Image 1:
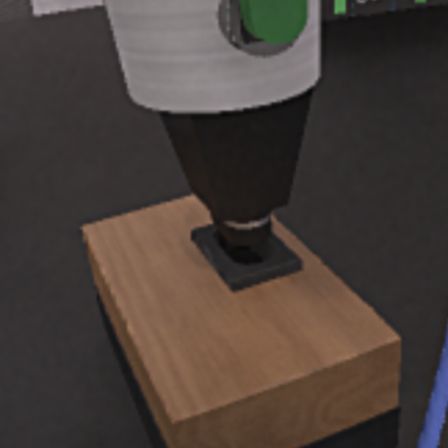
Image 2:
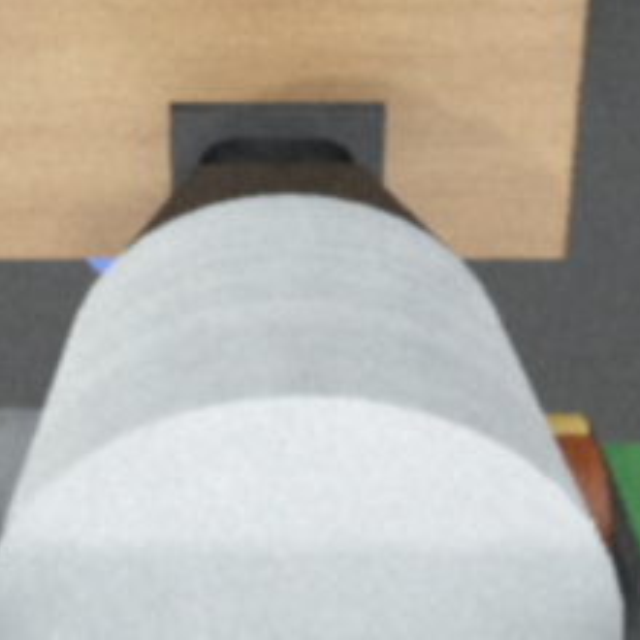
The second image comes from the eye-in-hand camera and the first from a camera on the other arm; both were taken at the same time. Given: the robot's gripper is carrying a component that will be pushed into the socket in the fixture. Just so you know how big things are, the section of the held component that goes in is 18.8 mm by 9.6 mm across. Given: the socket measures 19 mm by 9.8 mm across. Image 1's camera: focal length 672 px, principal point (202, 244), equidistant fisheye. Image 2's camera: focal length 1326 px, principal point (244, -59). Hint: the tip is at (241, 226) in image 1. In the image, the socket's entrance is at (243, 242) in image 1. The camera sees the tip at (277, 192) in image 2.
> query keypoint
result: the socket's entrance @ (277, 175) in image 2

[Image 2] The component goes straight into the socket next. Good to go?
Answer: Yes. It's lined up and straight, so guide it straight in.

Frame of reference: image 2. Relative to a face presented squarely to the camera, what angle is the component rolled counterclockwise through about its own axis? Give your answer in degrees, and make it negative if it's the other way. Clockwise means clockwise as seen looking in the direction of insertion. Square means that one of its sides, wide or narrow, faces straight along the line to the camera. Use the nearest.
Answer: -3

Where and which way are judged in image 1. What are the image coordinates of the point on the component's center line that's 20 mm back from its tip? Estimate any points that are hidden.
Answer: (230, 139)

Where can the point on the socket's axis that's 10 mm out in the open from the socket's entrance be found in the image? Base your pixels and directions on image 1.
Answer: (238, 201)

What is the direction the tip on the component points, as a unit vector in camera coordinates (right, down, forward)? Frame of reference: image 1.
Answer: [0.13, 0.86, 0.50]

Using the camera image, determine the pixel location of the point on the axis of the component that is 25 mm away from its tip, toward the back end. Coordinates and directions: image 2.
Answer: (284, 322)

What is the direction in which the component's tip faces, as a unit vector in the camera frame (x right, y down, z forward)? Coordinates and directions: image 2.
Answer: [0.00, -0.32, 0.95]

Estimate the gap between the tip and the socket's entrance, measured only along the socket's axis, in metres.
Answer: 0.0040

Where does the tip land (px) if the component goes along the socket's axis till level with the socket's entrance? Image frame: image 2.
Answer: (277, 175)

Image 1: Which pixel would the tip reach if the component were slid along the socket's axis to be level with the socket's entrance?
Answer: (243, 242)

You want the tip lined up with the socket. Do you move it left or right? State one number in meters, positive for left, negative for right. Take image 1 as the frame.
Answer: 0.0000
